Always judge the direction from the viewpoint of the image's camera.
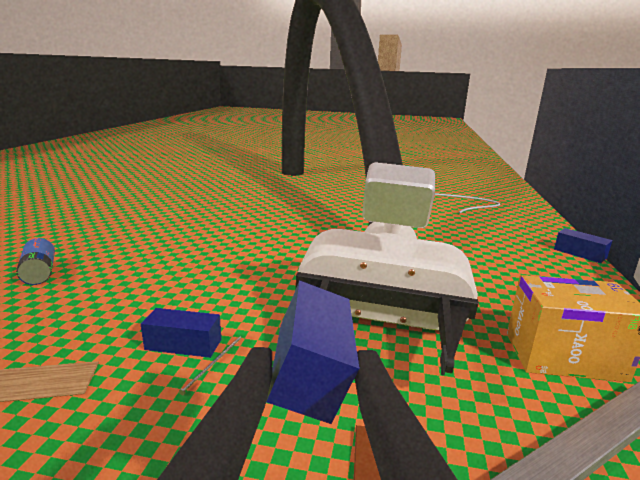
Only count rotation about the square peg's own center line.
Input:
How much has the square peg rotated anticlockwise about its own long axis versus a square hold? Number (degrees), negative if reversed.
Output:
-20
